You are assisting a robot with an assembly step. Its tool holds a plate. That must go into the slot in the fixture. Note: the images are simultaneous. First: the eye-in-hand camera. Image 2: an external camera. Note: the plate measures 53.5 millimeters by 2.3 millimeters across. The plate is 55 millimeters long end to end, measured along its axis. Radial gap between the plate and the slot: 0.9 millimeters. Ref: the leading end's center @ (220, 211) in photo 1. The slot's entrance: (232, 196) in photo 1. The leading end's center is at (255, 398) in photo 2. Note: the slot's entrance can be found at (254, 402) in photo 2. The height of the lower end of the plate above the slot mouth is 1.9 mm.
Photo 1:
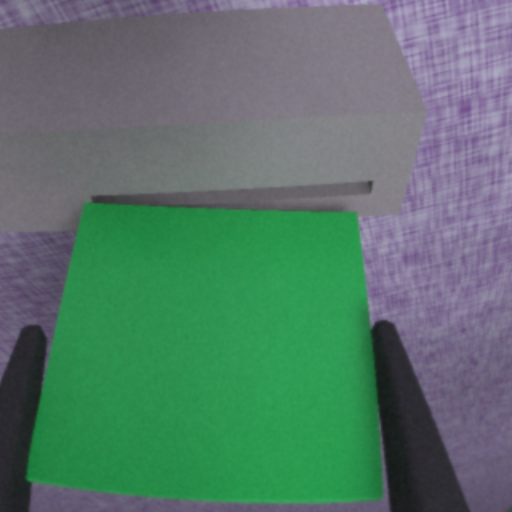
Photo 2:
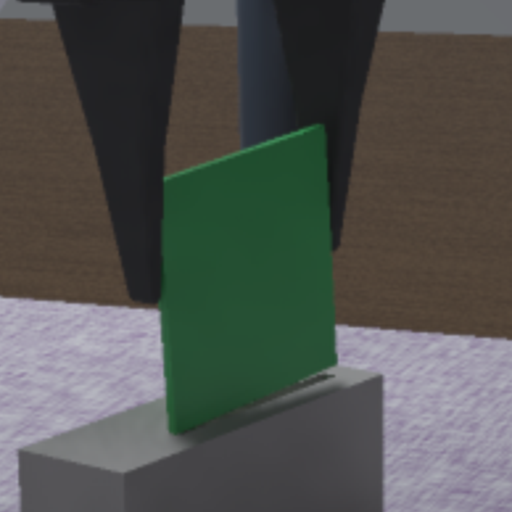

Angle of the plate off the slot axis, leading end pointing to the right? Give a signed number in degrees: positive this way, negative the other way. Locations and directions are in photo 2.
2

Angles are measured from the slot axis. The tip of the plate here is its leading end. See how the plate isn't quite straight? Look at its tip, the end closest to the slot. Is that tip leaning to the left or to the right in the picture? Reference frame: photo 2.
Right

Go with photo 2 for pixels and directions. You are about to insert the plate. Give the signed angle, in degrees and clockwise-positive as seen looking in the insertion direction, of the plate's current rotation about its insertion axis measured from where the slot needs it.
+3°

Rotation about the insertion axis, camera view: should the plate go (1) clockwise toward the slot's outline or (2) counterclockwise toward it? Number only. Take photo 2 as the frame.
2

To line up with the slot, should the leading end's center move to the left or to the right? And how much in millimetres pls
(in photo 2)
Left, 0.2 mm

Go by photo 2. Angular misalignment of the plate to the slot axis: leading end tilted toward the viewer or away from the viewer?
Away

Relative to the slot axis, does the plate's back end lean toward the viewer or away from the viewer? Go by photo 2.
Toward

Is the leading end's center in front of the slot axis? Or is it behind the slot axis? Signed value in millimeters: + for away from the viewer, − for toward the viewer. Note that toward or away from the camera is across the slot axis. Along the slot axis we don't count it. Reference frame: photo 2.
-3.3

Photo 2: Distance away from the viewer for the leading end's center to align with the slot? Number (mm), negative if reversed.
3.3

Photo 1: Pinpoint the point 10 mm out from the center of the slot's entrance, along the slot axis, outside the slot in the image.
(234, 238)

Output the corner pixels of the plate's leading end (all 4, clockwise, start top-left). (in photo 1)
(84, 201), (356, 211), (354, 218), (86, 208)

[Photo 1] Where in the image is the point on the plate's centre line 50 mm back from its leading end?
(204, 469)

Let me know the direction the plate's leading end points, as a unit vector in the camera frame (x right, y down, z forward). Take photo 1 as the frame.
[0.07, -0.69, 0.72]

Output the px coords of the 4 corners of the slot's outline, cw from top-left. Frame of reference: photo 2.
(167, 431), (322, 373), (337, 375), (181, 434)

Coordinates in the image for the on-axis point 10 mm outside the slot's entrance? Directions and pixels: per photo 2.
(253, 358)

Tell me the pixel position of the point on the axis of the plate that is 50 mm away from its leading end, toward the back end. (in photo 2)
(241, 175)

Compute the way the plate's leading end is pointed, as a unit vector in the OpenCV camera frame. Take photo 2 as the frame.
[0.08, 0.94, 0.34]

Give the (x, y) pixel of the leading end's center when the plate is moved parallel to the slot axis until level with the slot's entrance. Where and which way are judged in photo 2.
(255, 407)

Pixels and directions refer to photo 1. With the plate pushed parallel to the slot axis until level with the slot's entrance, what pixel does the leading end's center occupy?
(219, 203)
